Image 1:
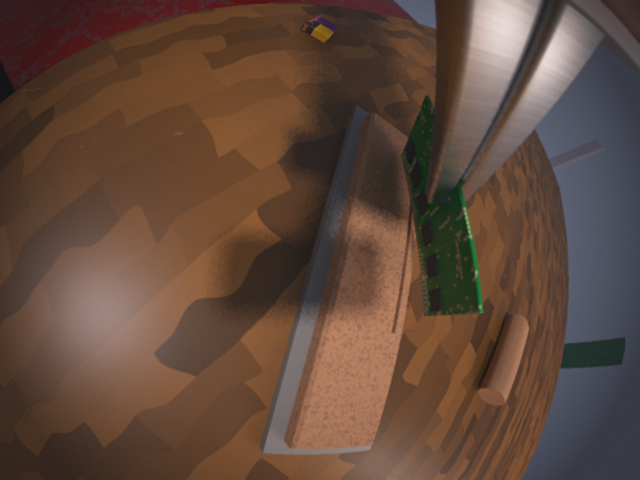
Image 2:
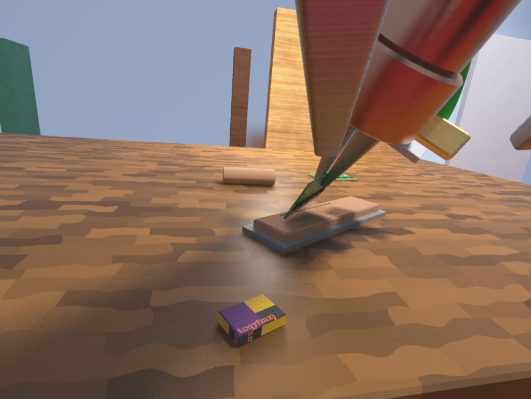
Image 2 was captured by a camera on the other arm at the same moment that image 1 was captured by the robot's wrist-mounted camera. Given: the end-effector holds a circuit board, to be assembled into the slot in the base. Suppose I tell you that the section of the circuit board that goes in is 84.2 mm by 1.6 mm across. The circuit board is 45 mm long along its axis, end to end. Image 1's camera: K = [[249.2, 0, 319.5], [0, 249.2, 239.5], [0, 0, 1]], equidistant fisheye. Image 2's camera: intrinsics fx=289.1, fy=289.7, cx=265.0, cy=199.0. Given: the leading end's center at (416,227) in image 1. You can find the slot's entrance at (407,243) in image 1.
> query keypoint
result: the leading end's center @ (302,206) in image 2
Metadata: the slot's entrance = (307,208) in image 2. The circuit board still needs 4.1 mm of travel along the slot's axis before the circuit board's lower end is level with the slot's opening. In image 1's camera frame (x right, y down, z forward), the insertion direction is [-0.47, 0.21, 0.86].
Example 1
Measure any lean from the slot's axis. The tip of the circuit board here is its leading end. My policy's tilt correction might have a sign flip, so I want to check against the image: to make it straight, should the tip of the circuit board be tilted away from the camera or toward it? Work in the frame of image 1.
The tip should be tilted toward the camera.
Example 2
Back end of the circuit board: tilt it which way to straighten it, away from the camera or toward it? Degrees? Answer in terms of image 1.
Away from the camera, 27.0°
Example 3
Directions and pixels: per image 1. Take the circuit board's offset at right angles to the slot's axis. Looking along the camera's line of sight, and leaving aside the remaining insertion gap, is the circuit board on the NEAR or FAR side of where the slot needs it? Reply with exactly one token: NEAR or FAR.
FAR
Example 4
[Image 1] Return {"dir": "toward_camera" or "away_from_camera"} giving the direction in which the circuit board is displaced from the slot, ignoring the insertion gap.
{"dir": "away_from_camera"}
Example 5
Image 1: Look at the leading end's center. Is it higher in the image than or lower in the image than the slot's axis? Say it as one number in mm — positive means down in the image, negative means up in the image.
-6.3
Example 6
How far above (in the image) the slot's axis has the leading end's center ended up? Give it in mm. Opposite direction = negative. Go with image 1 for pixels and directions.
6.3
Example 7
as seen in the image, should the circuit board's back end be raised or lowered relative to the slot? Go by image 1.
it should be lowered.
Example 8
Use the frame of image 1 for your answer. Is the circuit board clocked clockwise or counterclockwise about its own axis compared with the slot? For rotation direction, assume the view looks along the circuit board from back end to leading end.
Counterclockwise
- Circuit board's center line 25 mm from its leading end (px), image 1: (436,205)
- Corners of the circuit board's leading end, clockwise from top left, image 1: (401,158), (404,158), (426,311), (423,311)
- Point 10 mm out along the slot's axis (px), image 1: (423,239)
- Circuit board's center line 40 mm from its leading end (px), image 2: (324,177)
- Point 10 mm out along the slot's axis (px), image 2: (308,199)
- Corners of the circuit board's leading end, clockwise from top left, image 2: (284,217), (316,196), (317,196), (285,218)
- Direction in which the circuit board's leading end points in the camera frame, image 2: [-0.46, 0.71, 0.53]
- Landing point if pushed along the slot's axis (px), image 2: (302,209)
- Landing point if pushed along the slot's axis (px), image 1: (409,229)
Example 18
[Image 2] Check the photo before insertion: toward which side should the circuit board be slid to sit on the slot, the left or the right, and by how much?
The right, 5.3 mm
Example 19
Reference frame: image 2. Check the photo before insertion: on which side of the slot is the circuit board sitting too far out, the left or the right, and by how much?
The left, 5.3 mm
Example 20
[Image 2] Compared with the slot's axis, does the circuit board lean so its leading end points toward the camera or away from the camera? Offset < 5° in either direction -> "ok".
Away
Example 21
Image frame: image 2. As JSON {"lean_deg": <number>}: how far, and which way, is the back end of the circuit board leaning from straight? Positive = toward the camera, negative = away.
{"lean_deg": 15.0}
